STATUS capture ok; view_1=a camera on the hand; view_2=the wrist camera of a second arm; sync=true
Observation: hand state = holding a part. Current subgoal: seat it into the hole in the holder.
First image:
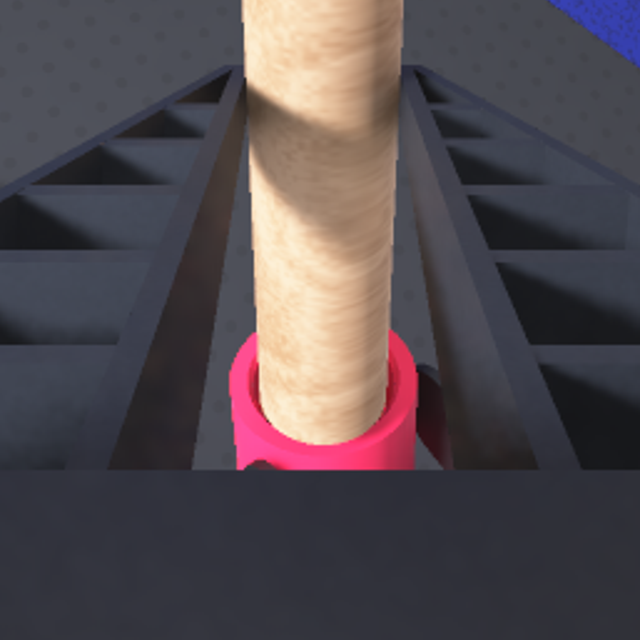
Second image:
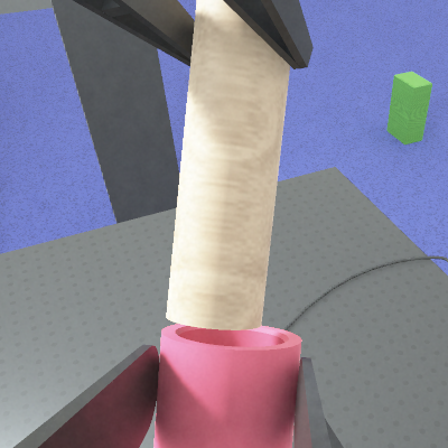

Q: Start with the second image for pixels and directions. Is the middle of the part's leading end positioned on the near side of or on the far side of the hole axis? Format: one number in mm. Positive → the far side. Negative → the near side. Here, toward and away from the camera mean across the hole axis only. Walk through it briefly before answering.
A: The second image: tip at (214, 320), hole at (232, 334)
The first image: tip at (323, 392), hole at (323, 376)
Let g be the gap along the axis, d the offset away from the second image's camera, and s the offset to the right in the second image
s ≈ -5.0 mm
In the second image it looks 3.2 mm out along the axis: 0.98 g + 0.19 d = 3.2
In the first image it looks -0.2 mm across the axis (right is positive): -0.63 d + 0.77 s = -0.2
Solving: g = 4.4 mm, d = -5.8 mm
Answer: -5.8
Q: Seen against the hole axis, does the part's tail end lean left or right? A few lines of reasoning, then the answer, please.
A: Tip at (214, 320)
50 mm back along its center line: (235, 119)
If it were straight, that would be at (229, 118)
The difference has a component of 5.8 px right
At about 4.14 px/mm, that's 5.8 / 4.14 = 1.4 mm
Its tail end leans asin(1.4 / 50) = 2° that way, so its tip points left
Answer: Right
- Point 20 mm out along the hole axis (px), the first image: (321, 302)
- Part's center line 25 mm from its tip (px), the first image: (323, 294)
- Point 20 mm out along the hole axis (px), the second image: (238, 259)
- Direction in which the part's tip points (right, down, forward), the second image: [-0.12, 0.99, 0.08]
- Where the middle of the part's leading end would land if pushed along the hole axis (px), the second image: (213, 337)
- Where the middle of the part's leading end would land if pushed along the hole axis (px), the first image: (323, 408)
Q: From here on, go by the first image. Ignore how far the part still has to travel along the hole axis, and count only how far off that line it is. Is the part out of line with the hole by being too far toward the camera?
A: Yes
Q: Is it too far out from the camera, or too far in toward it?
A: Too far in toward the camera, 7.6 mm.
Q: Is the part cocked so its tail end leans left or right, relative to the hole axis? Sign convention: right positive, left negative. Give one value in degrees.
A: 1
